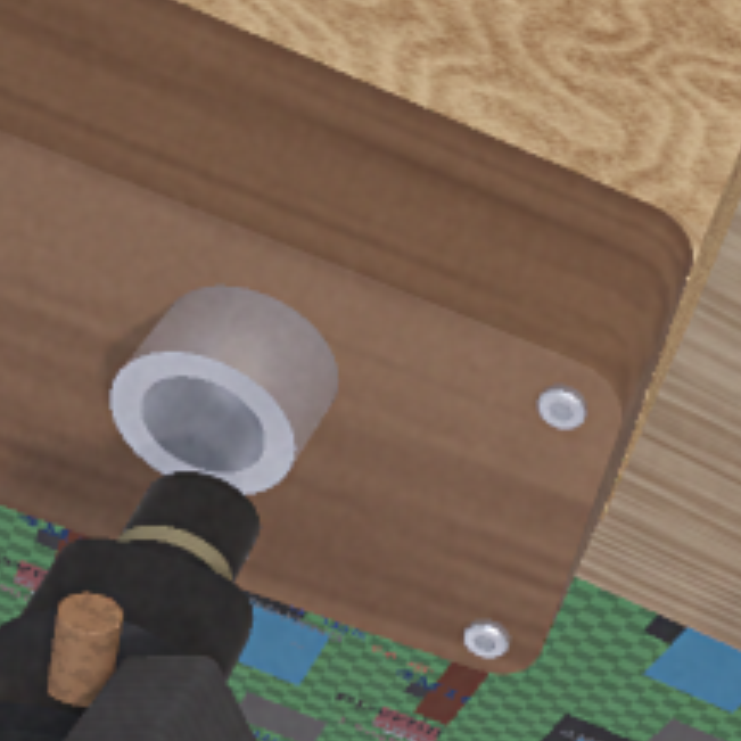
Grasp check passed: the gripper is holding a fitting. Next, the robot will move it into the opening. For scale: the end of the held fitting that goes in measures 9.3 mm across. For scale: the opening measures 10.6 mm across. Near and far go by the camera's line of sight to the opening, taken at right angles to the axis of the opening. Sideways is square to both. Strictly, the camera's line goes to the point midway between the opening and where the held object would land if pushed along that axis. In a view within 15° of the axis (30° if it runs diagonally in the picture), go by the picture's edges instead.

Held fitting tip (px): (205, 510)
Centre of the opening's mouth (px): (203, 425)
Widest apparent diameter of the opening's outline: 133 px
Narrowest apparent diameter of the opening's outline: 85 px
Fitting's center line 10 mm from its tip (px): (163, 584)
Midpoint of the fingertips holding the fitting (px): (60, 725)
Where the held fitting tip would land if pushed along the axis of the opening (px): (253, 439)
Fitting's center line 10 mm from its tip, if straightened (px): (158, 579)

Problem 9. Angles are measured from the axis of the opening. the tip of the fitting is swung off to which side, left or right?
left

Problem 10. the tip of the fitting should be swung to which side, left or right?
right

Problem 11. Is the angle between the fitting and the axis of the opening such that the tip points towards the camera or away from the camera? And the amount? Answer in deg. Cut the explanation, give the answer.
1 deg towards

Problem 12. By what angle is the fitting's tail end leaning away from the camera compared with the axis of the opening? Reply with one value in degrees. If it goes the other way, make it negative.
1
